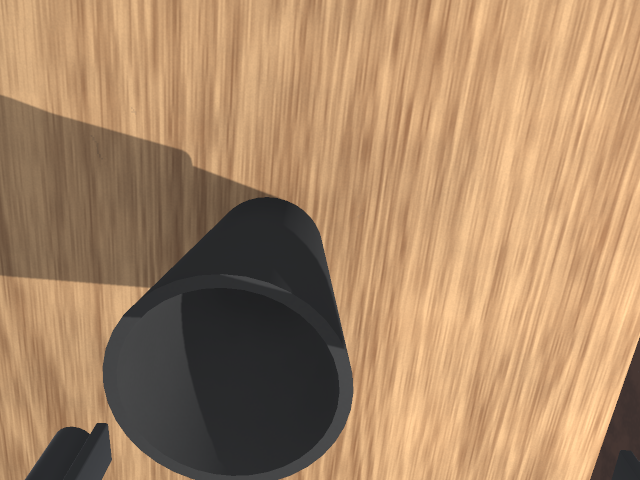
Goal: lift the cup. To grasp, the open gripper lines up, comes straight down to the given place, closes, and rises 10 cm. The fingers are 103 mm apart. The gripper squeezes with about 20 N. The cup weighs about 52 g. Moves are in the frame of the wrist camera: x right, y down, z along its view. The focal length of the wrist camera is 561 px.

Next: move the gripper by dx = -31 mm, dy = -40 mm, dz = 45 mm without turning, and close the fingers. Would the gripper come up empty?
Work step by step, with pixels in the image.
Open fingertips: (60, 243) and (421, 261)
Their height above the table: 64 mm
Way in: clear.
The fingers overlap it by 30 mm from their tips.
They only catch its edge, so the first finger pushes it aside.
Answer: Yes.
